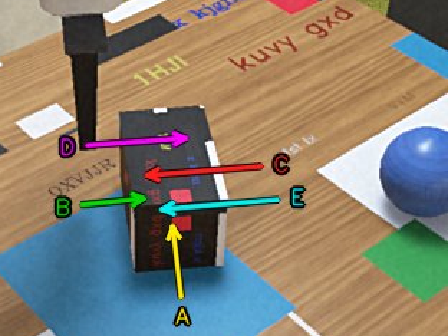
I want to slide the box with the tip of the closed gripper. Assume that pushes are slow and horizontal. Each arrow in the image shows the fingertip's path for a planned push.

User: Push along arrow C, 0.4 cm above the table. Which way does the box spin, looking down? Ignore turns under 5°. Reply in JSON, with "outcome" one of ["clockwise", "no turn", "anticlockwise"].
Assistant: {"outcome": "anticlockwise"}
